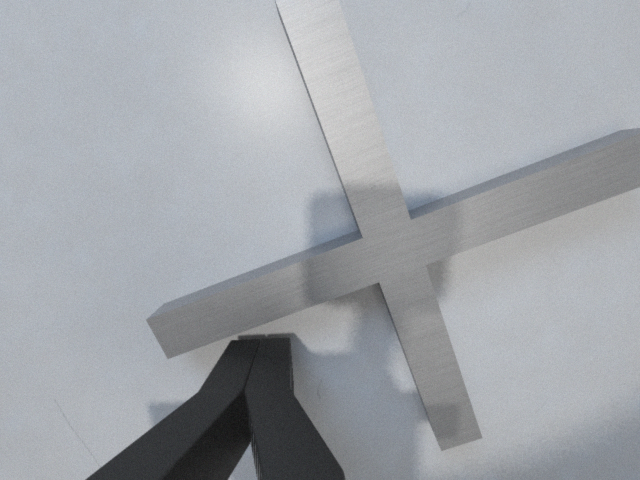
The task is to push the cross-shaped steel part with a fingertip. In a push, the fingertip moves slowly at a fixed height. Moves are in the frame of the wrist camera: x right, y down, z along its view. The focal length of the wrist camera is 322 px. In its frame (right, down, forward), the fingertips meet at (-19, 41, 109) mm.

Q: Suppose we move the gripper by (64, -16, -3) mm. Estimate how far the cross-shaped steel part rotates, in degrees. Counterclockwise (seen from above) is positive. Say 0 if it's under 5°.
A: 22

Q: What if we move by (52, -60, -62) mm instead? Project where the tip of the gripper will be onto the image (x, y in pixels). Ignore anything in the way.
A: (546, 111)

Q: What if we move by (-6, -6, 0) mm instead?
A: (243, 343)
